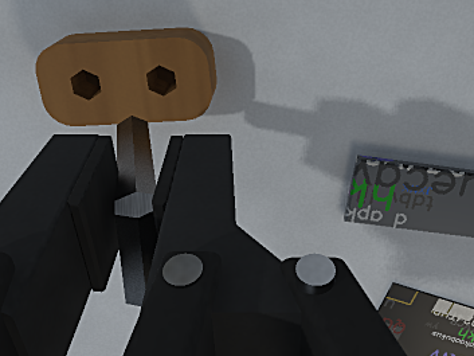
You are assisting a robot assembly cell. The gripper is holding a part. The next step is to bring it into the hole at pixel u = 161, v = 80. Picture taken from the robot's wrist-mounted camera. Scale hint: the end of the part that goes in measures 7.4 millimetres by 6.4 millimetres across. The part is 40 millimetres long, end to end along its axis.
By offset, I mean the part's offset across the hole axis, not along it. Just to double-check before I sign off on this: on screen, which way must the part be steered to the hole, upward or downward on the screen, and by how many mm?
Upward, 6.4 mm
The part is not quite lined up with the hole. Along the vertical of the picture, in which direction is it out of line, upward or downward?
Downward
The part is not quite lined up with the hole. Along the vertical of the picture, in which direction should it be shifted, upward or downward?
Upward
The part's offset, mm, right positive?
-3.5 mm
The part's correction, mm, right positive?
3.5 mm
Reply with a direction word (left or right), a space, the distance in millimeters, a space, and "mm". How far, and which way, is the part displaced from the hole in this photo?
left 3.5 mm
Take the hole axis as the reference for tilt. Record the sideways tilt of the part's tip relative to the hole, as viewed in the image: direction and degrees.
Left, 17°
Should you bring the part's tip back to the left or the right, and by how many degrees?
The right, 17°
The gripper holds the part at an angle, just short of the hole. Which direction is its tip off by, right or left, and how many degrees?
Left, 17 degrees
